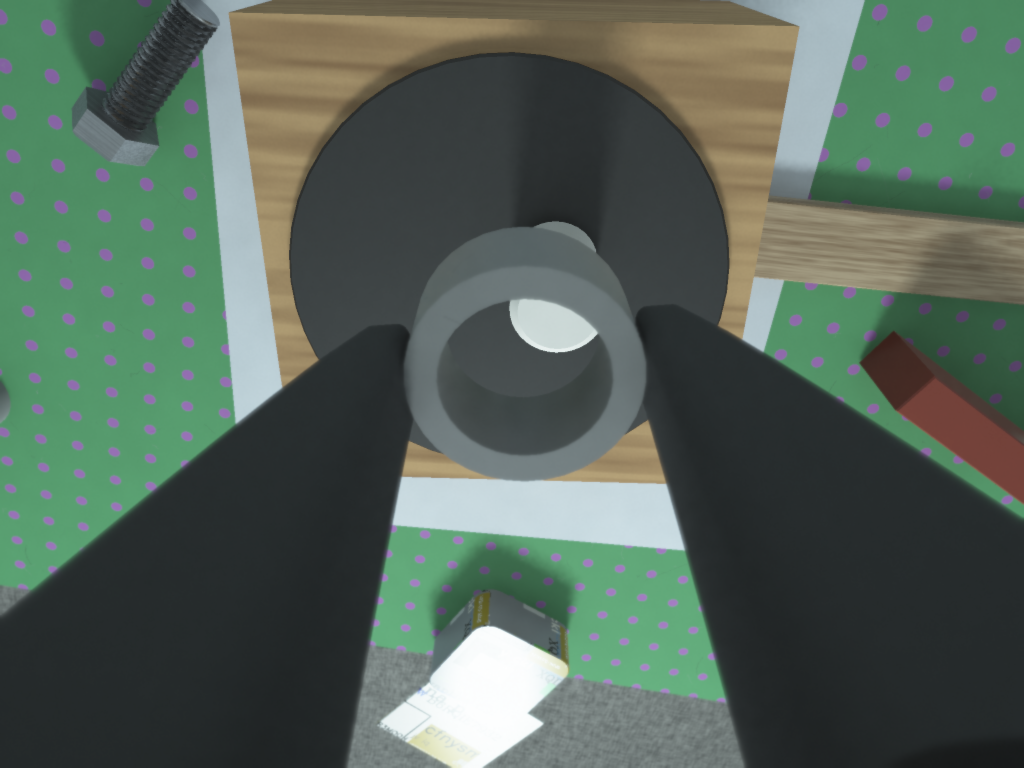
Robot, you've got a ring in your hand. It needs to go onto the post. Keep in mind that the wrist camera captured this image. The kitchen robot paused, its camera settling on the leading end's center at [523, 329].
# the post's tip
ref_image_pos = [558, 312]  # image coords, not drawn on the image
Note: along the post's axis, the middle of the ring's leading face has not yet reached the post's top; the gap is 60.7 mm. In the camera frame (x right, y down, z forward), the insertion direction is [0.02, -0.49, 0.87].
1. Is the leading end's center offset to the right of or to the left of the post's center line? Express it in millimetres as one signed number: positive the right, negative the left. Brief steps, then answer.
Leading end at [523, 329], post at [558, 312]
Gap along the axis ≈ 60.7 mm
Pushed straight on, it lands at [524, 213]
Its miss has a component of 29.6 px to the left
Scale that way ≈ 4.22 px/mm
Offset = 29.6 / 4.22 = 7.0 mm
Answer: -7.0
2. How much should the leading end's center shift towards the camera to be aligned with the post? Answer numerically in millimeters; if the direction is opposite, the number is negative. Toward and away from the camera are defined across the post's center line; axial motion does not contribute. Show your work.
Leading end at [523, 329], post at [558, 312]
Gap along the axis ≈ 60.7 mm
Pushed straight on, it lands at [524, 213]
Its miss has a component of 101.0 px nearer to the camera
Scale that way ≈ 3.96 px/mm
Offset = 101.0 / 3.96 = 25.5 mm
Answer: -25.5
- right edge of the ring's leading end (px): [629, 324]
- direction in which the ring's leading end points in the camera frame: [0.00, -0.46, 0.89]
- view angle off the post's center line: 25 deg
